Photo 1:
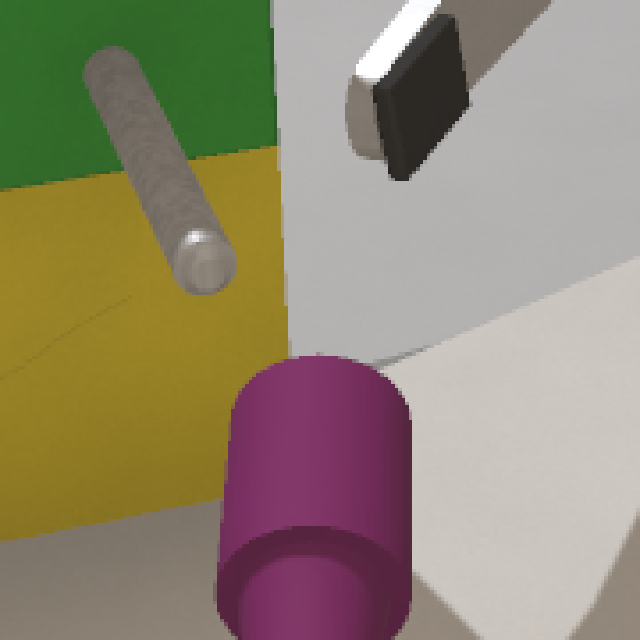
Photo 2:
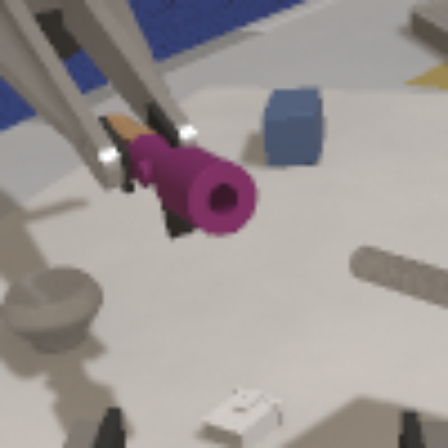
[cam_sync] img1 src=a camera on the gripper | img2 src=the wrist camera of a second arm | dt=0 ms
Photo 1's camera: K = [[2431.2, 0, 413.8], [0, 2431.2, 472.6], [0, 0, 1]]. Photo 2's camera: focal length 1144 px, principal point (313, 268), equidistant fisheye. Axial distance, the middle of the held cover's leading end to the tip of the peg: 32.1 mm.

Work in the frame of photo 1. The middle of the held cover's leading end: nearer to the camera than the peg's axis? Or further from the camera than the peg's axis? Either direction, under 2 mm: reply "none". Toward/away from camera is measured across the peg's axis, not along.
Nearer
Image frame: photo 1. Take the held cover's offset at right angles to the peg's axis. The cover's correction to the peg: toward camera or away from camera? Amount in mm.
Away from camera, 4.1 mm.
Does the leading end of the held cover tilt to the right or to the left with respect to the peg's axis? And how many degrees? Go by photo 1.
Right, 19°
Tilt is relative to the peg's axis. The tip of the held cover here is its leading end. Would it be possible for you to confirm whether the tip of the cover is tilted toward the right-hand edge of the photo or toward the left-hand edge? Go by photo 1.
It is tilted toward the right-hand edge.
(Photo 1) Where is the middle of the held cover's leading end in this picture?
(321, 423)
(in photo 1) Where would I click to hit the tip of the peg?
(209, 275)
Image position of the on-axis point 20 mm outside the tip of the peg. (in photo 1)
(267, 395)
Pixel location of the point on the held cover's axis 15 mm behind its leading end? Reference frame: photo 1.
(315, 555)
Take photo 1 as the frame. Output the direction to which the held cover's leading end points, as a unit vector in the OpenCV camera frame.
[0.00, -0.66, 0.75]
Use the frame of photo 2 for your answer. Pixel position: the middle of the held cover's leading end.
(223, 200)
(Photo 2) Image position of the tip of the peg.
(355, 260)
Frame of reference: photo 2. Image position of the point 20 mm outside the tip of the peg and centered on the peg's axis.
(275, 234)
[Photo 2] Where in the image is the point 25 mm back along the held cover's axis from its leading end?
(178, 174)
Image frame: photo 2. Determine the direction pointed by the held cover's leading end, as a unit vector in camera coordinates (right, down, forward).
[0.44, 0.26, -0.86]
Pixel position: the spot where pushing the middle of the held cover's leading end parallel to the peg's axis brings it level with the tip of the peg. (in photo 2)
(347, 237)
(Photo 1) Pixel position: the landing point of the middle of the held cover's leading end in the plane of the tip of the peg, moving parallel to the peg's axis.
(221, 225)
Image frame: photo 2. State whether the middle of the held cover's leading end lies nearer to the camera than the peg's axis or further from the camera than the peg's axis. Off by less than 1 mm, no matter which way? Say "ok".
Nearer
